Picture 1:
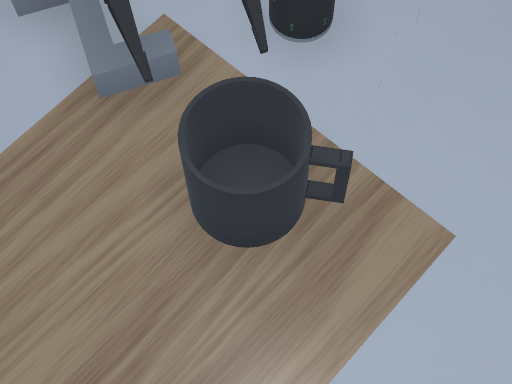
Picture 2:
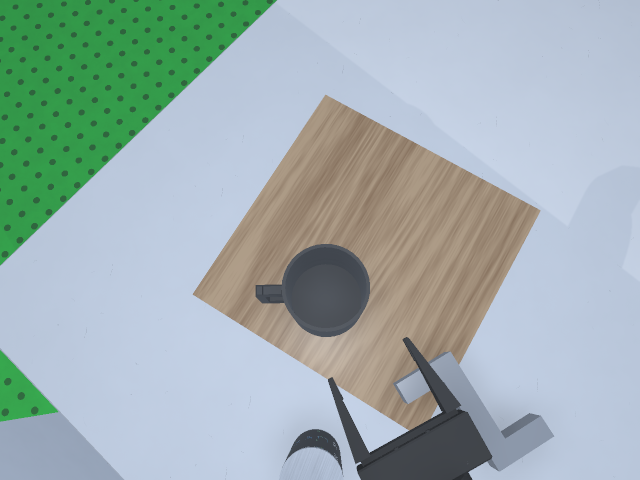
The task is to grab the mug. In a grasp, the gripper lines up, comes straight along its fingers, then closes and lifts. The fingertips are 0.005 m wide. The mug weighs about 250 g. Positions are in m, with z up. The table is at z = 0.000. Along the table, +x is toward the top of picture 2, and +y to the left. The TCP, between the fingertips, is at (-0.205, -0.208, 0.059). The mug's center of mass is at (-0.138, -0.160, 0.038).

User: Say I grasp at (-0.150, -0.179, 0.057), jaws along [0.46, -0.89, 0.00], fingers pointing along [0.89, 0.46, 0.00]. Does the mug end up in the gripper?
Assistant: No
